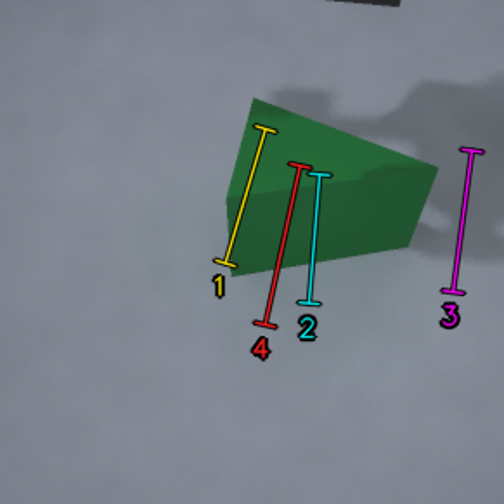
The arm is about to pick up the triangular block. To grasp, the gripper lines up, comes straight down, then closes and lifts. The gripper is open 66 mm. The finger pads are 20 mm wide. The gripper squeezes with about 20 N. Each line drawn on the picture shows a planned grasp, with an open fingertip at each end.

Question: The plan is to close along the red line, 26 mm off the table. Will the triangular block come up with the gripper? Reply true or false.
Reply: false
